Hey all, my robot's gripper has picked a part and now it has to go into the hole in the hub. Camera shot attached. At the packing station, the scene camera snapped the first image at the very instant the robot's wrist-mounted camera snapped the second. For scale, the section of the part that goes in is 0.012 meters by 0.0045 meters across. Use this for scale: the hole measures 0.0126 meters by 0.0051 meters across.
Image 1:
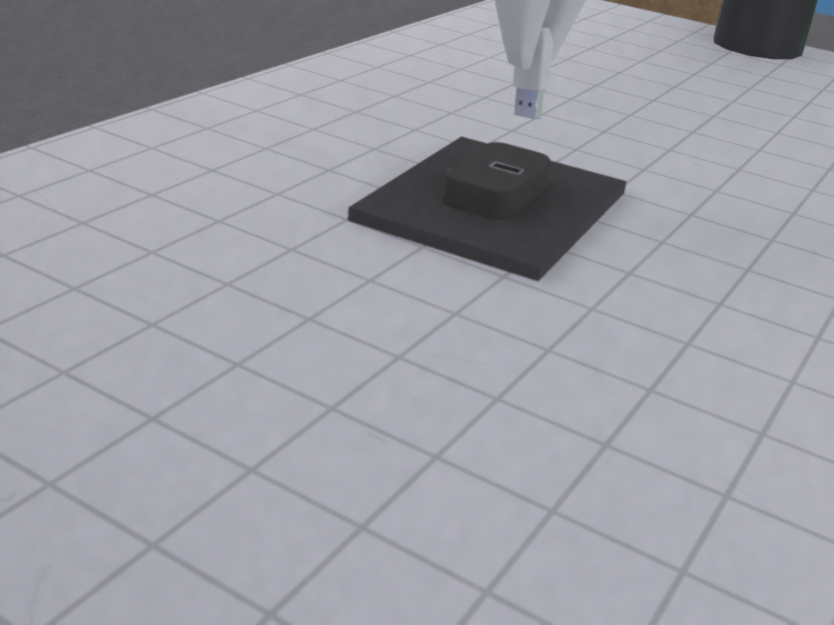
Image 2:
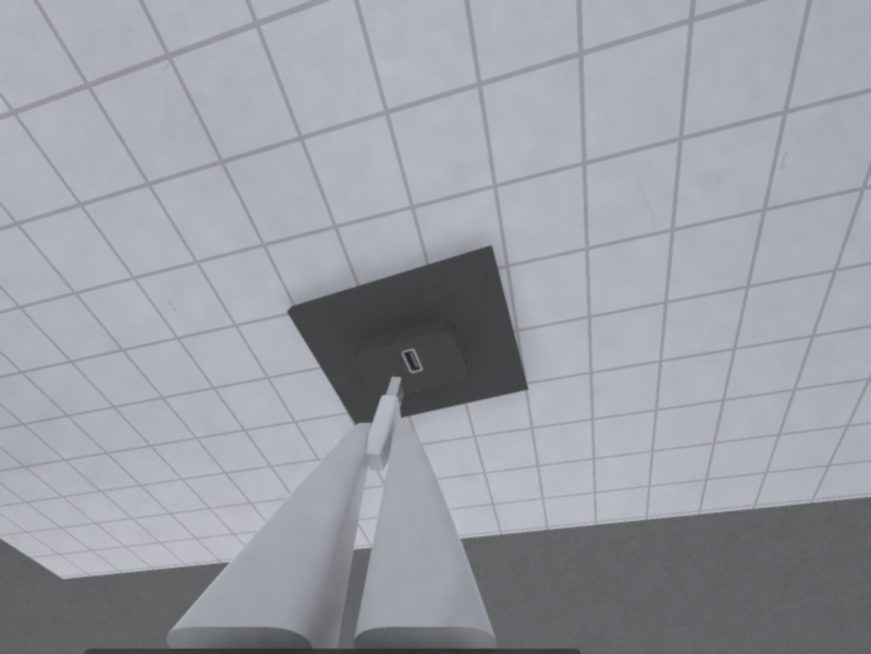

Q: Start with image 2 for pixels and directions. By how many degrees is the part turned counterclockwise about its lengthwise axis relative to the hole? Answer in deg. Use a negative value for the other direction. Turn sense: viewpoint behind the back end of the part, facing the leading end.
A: -18
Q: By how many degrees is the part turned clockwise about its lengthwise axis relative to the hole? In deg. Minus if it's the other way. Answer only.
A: 18
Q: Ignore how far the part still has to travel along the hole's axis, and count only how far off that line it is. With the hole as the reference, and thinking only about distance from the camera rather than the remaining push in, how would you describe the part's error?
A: Closer to the camera than the target
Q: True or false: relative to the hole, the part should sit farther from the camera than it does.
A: True
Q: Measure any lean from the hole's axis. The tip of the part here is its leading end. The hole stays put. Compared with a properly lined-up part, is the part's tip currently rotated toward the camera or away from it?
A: The tip is rotated 10° toward the camera.
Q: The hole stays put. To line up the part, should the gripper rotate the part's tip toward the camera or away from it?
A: Rotate the tip 10° away from the camera.
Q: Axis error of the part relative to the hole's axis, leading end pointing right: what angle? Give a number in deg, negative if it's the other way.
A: 4
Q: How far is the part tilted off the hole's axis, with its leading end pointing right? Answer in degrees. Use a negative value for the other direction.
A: 4
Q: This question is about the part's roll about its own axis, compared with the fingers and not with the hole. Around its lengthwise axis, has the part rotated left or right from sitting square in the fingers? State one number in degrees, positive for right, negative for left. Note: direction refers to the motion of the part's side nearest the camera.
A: -1
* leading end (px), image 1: (527,116)
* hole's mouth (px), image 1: (506,168)
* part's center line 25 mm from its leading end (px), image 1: (533,57)
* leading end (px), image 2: (397,385)
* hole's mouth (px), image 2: (412,361)
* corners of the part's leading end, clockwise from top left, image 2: (391,376), (401,377), (403,394), (394,394)
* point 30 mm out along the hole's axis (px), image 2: (406,400)
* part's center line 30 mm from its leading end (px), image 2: (380,444)
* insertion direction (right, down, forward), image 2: [0.03, -0.50, 0.86]
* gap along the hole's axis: 24.5 mm
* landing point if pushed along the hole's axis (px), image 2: (403,354)
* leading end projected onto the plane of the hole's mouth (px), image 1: (519,169)
